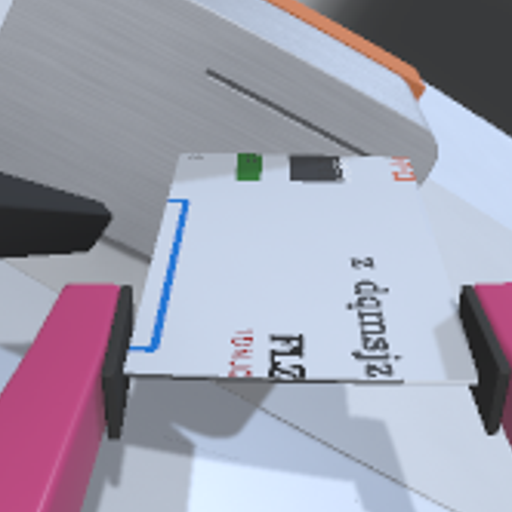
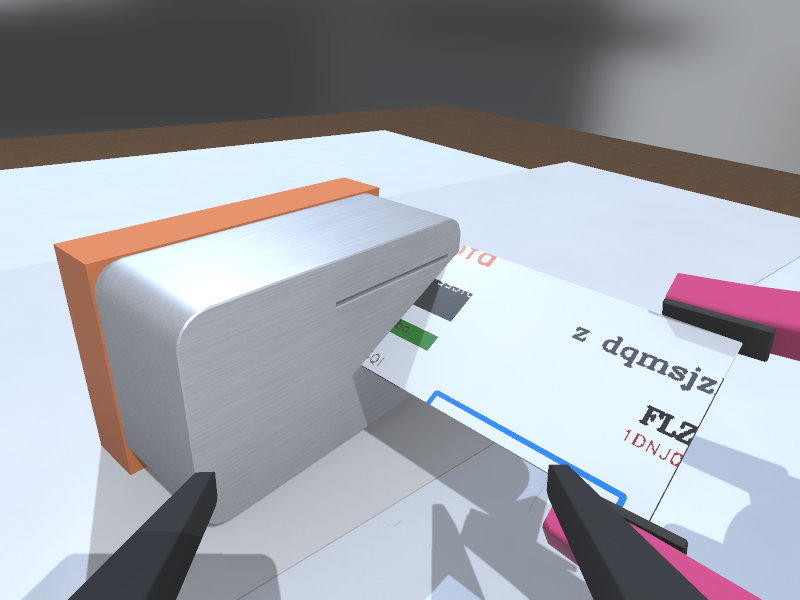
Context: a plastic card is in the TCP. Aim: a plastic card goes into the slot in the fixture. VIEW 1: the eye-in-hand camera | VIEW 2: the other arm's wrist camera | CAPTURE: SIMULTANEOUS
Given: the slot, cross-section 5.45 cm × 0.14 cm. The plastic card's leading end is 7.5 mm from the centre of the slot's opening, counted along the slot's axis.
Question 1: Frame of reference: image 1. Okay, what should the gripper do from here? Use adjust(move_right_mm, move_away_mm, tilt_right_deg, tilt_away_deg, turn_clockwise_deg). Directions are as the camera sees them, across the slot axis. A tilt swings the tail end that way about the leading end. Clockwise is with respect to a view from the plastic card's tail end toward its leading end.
adjust(3.7, -4.7, 2, 1, 29)
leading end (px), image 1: [294, 156]
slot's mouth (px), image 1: [306, 124]
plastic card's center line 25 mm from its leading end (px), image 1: [296, 202]
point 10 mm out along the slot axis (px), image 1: [308, 140]
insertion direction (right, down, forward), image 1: [0.02, -0.47, 0.88]
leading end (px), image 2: [415, 302]
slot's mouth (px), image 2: [398, 278]
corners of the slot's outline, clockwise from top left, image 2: [338, 302], [447, 254], [447, 258], [338, 306]
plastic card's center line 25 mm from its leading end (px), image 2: [480, 331]
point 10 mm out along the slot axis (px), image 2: [422, 287]
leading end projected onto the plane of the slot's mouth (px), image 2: [397, 294]
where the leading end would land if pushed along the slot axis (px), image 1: [293, 144]

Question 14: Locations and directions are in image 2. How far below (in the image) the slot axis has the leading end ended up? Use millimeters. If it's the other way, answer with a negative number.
5.1

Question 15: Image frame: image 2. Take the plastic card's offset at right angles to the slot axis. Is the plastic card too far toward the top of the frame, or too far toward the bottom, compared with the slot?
Too far toward the bottom
